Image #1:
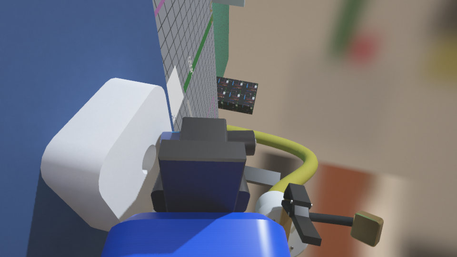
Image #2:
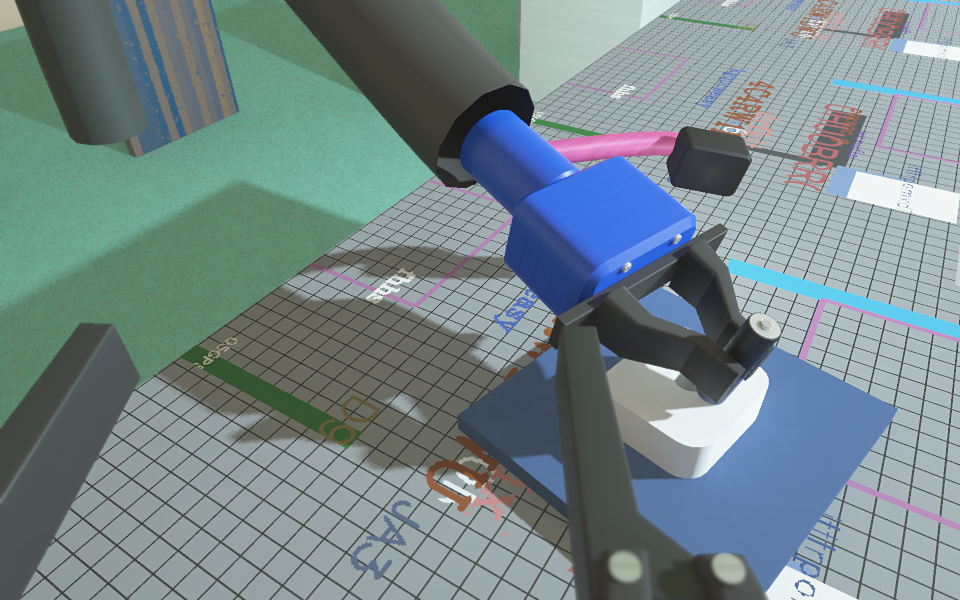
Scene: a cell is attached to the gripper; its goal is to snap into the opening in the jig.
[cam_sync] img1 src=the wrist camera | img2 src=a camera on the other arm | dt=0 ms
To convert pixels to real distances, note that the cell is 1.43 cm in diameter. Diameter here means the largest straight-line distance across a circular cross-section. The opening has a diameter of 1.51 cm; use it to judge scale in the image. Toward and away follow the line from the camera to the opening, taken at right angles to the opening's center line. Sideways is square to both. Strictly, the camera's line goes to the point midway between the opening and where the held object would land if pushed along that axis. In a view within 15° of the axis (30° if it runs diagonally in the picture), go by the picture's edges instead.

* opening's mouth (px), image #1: (149, 159)
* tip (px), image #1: (162, 144)
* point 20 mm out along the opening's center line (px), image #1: (187, 167)
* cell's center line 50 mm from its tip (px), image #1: (253, 142)
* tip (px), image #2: (710, 391)
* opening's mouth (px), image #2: (690, 379)
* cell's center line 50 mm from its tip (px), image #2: (765, 325)
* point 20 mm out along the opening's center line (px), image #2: (698, 348)
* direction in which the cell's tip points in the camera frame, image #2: [-0.18, 0.64, 0.75]
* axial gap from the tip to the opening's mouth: 1.9 mm
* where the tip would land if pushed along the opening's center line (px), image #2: (709, 394)
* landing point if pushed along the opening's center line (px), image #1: (159, 144)
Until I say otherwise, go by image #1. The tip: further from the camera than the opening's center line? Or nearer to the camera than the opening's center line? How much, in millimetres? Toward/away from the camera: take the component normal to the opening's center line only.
further, 7.9 mm
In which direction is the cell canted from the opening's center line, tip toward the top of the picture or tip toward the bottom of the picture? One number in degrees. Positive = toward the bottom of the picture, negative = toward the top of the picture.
13
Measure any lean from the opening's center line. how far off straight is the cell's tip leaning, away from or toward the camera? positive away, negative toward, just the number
-8°
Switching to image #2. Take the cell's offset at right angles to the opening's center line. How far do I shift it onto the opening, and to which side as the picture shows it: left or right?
10.1 mm to the left
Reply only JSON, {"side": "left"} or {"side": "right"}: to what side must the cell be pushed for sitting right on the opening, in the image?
{"side": "left"}
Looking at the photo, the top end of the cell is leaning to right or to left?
right
